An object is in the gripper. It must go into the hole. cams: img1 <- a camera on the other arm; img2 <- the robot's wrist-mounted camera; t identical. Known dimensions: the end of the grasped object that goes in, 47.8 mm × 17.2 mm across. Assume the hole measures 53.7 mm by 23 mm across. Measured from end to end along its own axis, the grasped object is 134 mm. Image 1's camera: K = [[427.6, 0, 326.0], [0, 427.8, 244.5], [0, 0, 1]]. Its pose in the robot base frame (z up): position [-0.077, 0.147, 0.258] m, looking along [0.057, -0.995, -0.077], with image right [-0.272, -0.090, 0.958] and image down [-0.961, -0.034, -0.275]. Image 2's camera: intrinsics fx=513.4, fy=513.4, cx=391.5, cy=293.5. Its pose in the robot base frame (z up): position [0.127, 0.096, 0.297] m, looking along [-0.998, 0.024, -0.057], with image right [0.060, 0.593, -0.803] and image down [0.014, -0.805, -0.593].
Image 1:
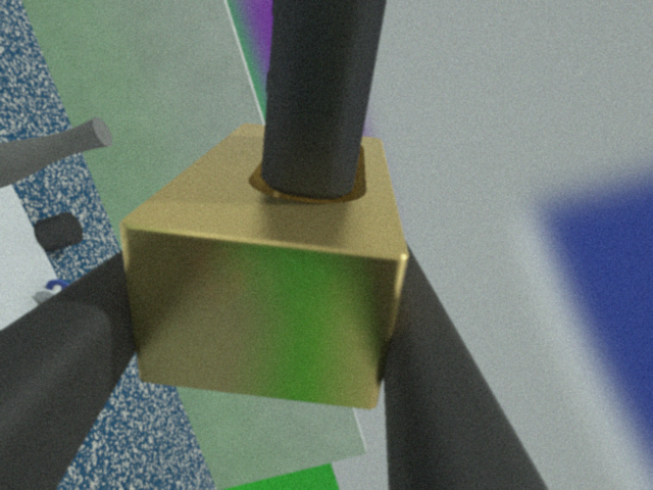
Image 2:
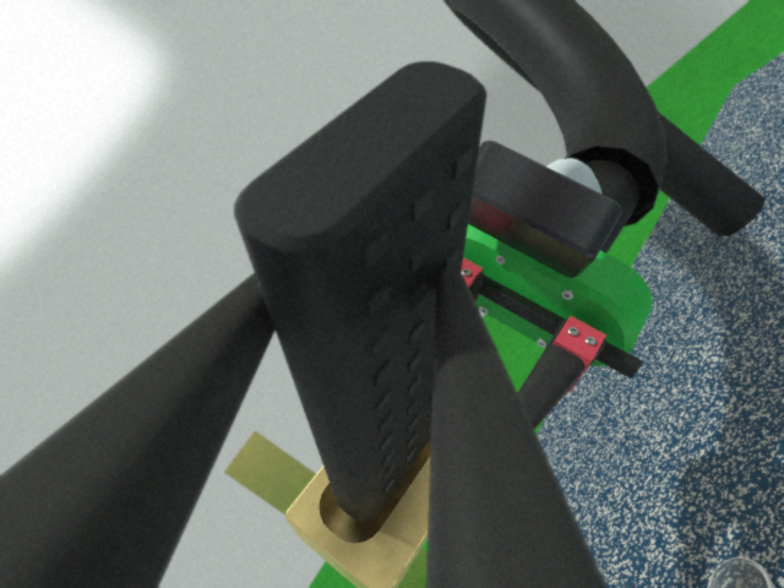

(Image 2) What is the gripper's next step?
Tilt the object's tail end 2 degrees right, pivoting on its tip. Shift the object 2.2 mm left and 3.5 mm to the near side. Then slide it straight in.
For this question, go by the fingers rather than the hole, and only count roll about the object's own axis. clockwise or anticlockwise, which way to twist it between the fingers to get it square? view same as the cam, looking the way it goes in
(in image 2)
anticlockwise
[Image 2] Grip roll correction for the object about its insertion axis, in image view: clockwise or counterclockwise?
counterclockwise
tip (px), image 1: (314, 163)
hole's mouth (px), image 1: (315, 160)
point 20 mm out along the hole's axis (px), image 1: (323, 67)
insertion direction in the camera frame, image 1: [-0.10, 0.89, 0.45]
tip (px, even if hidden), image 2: (389, 456)
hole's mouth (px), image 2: (382, 466)
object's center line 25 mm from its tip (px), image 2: (387, 428)
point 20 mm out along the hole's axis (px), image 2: (383, 446)
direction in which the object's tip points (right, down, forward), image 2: [0.01, 0.60, 0.80]
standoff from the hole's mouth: 0.5 mm
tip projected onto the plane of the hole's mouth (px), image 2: (389, 456)
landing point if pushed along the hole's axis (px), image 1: (314, 165)
